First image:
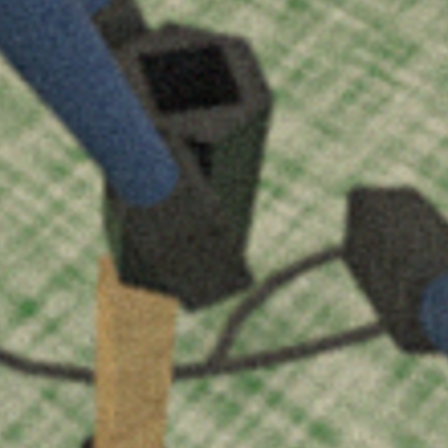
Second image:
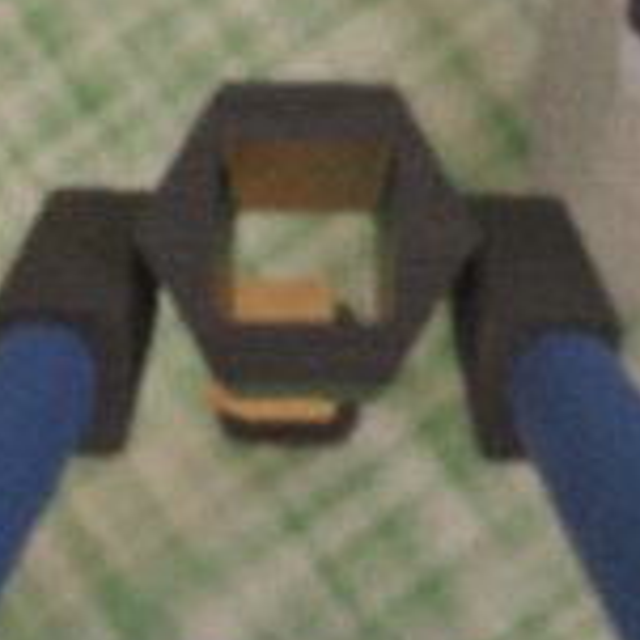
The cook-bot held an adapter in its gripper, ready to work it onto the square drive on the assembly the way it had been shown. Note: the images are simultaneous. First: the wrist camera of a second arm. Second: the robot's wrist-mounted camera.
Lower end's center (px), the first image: [172, 245]
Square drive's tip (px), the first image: [137, 277]
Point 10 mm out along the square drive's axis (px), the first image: [139, 232]
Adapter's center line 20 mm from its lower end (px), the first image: [182, 143]
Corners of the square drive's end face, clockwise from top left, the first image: [95, 256], [161, 244], [180, 298], [112, 311]
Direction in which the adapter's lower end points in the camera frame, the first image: [0.00, 0.65, 0.76]
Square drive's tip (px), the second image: [270, 341]
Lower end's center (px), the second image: [304, 282]
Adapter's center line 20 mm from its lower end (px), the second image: [305, 252]
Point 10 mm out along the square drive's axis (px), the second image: [266, 333]
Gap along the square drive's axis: 0.96 cm
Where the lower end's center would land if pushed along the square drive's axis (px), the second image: [306, 293]
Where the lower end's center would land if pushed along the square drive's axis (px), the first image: [168, 287]
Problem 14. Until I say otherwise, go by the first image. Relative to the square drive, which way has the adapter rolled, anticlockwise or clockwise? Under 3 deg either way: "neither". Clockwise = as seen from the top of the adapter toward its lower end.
neither
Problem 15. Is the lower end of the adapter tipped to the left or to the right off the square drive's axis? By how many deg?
1 deg left
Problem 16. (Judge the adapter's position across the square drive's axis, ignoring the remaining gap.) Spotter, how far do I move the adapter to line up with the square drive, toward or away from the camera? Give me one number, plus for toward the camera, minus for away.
-1.4 mm
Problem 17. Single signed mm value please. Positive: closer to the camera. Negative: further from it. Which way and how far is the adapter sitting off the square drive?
1.4
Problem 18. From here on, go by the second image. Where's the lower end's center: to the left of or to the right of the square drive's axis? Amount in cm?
0.27 cm right
